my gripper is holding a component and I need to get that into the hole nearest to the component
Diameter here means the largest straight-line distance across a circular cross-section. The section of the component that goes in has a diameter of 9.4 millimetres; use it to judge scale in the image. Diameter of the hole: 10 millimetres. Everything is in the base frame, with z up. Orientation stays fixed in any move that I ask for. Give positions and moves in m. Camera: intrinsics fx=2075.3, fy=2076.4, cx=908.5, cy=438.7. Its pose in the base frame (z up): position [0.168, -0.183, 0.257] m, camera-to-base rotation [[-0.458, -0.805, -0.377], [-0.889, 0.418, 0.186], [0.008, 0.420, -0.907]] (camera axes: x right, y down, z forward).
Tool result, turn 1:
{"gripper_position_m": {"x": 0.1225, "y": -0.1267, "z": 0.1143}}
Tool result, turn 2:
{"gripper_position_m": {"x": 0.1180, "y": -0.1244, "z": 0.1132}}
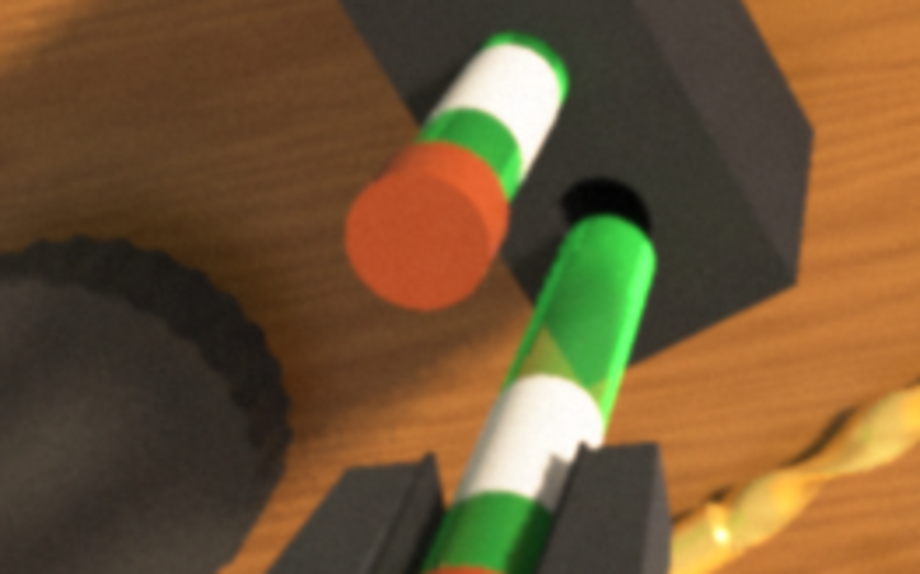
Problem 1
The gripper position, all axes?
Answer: {"x": 0.1180, "y": -0.1244, "z": 0.1132}
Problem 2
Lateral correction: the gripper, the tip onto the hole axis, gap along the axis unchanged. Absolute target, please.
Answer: {"x": 0.1211, "y": -0.1255, "z": 0.1132}
